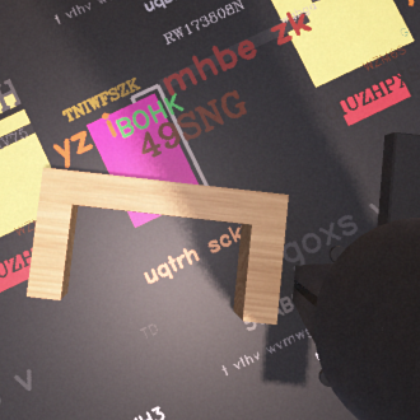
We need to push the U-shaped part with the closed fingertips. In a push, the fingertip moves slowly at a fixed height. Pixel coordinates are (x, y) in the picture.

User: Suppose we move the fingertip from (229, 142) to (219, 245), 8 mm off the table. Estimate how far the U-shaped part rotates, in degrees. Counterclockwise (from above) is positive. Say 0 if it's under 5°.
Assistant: -25
